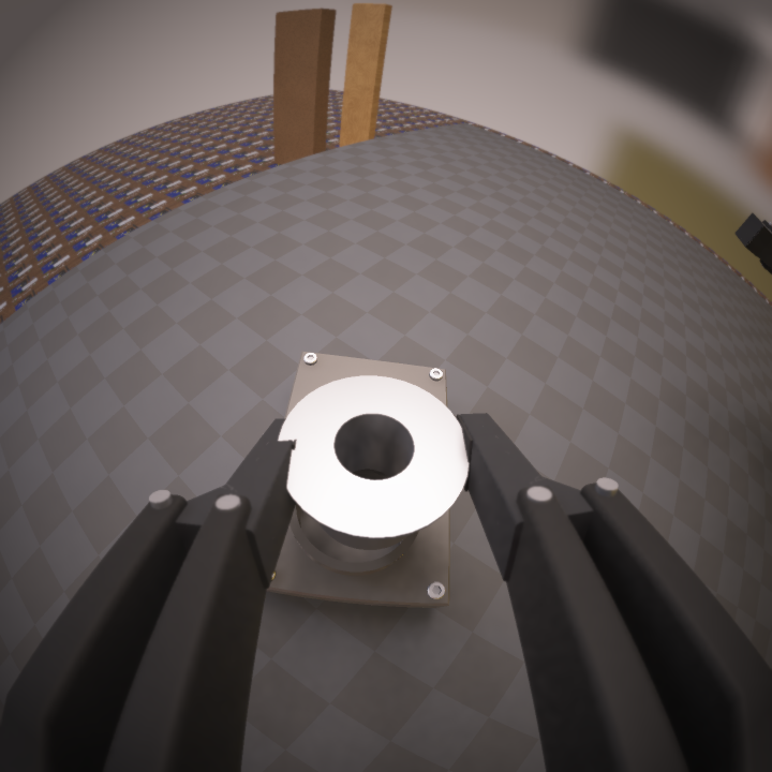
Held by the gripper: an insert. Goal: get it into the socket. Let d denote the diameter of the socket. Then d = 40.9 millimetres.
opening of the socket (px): (355, 504)
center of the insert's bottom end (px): (368, 496)
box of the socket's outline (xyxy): [296, 451, 413, 562]
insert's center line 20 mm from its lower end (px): (372, 465)
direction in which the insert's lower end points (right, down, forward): [-0.09, 0.68, 0.72]
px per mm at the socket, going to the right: 2.9
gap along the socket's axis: 8.5 mm
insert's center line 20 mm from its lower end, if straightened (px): (373, 473)
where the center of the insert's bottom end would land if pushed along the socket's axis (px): (366, 504)

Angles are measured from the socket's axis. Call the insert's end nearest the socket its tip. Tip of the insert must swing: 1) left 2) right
1

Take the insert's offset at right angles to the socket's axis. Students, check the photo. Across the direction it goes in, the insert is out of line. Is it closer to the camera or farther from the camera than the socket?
Farther

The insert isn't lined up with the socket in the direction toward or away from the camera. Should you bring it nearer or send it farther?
Nearer

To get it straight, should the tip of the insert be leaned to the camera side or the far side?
Lean it 7° to the far side.
